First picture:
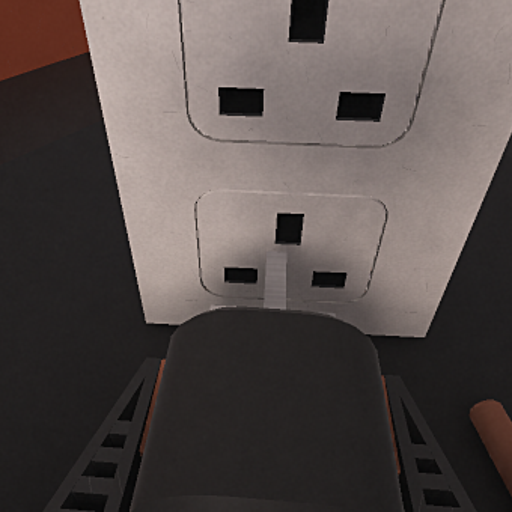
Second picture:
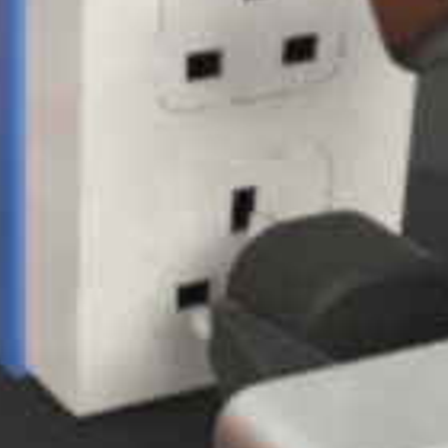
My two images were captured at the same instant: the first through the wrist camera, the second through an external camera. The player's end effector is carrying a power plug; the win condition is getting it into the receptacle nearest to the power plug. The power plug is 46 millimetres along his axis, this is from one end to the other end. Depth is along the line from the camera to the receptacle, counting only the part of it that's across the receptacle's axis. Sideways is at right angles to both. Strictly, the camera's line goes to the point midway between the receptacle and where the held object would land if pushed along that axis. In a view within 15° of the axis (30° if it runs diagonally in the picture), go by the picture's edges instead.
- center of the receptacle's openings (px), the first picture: [287, 251]
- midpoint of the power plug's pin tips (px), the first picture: [274, 286]
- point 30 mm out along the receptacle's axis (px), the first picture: [289, 377]
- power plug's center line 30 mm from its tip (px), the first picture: [268, 437]
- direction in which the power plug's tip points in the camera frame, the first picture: [0.06, -0.57, 0.82]
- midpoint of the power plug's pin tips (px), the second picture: [255, 263]
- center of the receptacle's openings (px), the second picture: [241, 243]
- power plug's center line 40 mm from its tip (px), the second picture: [365, 344]
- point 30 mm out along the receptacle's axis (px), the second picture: [321, 300]
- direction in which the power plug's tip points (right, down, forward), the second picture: [-0.41, -0.43, 0.81]
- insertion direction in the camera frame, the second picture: [-0.43, -0.43, 0.79]
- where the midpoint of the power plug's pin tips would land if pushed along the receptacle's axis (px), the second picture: [229, 244]
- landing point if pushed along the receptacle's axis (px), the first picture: [274, 250]
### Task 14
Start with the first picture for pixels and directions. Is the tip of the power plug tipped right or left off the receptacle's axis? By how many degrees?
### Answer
right, 1°
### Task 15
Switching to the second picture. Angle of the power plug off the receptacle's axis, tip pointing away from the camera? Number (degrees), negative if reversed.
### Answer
+1
